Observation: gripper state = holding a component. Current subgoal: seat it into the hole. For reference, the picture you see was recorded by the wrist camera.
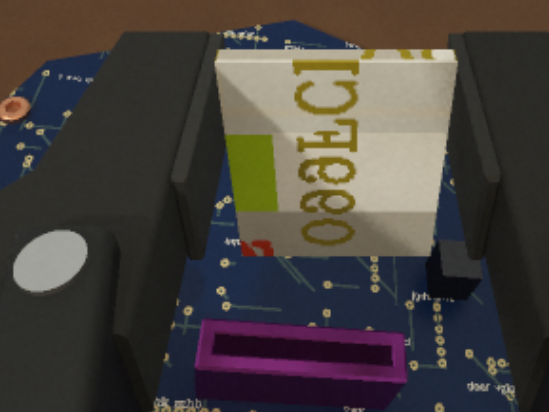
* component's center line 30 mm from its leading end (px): (336, 70)
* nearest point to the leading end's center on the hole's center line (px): (317, 311)
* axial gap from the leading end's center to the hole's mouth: 13.5 mm

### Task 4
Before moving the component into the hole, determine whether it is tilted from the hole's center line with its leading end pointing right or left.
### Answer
right

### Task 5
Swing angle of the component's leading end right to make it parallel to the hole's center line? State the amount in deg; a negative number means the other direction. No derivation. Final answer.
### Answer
-11
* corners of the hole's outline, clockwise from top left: (214, 332), (392, 345), (393, 365), (212, 353)
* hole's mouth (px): (304, 349)
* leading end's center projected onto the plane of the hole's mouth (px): (321, 292)
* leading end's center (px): (336, 250)

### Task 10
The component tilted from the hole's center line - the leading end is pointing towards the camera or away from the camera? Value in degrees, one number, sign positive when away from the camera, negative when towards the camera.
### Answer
-7

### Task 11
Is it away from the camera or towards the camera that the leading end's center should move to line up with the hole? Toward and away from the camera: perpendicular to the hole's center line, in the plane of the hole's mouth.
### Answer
towards
